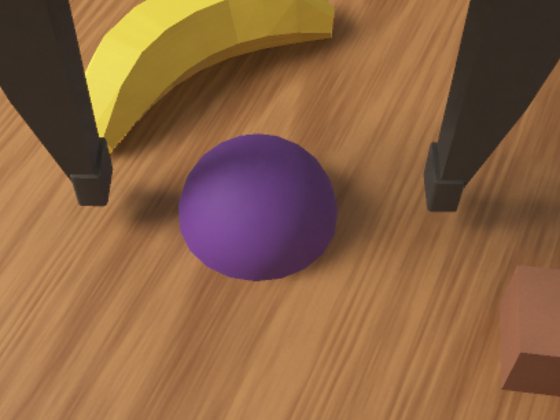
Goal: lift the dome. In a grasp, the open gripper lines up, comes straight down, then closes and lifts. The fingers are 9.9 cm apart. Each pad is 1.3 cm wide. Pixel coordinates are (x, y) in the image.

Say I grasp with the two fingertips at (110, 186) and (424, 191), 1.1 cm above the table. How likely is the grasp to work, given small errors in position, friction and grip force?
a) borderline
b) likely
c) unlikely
a
